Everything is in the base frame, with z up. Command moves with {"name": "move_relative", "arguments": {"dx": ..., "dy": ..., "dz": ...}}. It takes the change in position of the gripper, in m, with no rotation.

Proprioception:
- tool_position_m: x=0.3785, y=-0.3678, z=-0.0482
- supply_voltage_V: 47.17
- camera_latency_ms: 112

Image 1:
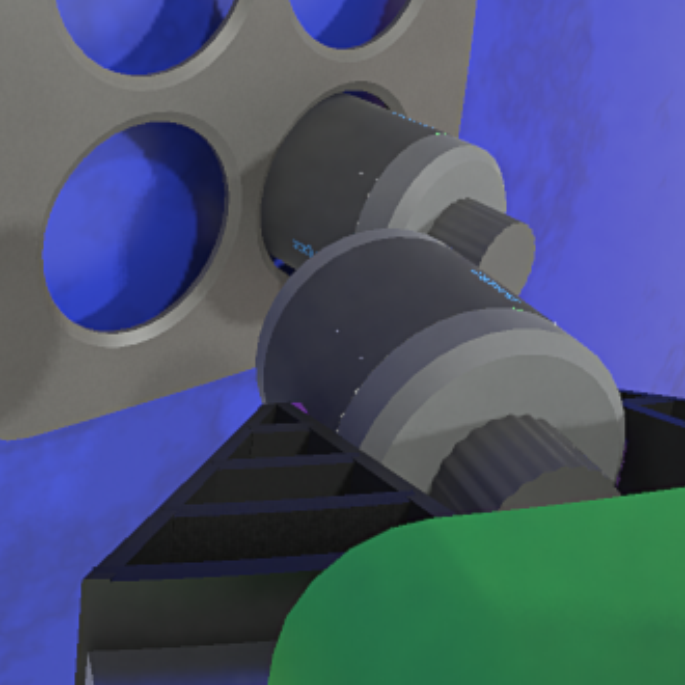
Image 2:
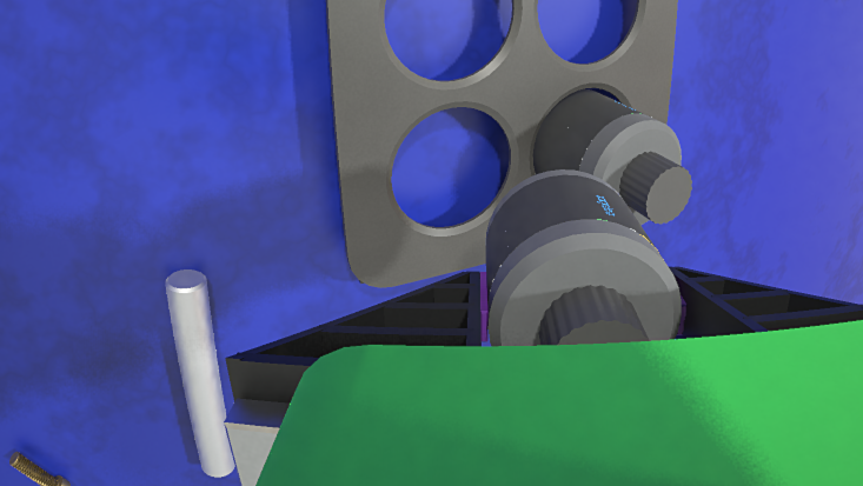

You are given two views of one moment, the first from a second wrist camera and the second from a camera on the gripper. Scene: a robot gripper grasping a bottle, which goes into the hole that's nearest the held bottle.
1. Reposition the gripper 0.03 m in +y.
{"name": "move_relative", "arguments": {"dx": 0.0000, "dy": 0.0300, "dz": 0.0000}}
